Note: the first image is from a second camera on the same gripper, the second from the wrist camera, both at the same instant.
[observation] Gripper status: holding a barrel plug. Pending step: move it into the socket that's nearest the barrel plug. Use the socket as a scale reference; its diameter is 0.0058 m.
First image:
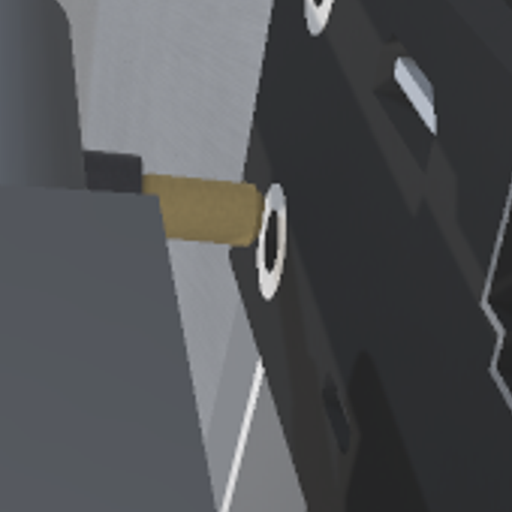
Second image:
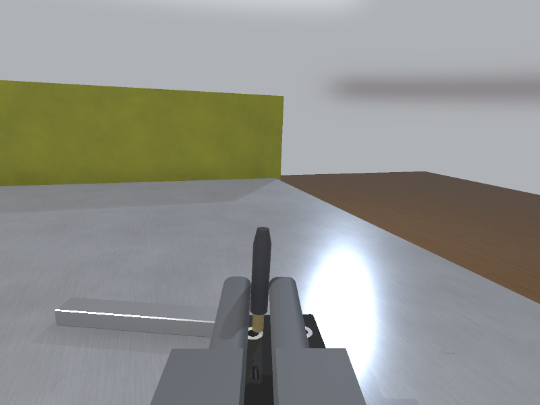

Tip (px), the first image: (258, 215)
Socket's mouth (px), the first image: (271, 241)
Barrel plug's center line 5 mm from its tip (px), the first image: (202, 210)
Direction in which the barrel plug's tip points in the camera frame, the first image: [0.99, 0.10, 0.08]
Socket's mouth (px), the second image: (252, 333)
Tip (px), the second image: (257, 330)
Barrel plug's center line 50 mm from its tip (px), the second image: (262, 233)
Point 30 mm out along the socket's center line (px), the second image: (254, 277)
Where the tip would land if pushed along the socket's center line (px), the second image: (257, 333)
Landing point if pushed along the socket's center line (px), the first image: (276, 217)
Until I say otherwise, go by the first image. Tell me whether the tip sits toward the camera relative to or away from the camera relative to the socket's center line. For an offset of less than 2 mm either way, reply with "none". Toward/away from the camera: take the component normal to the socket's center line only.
none
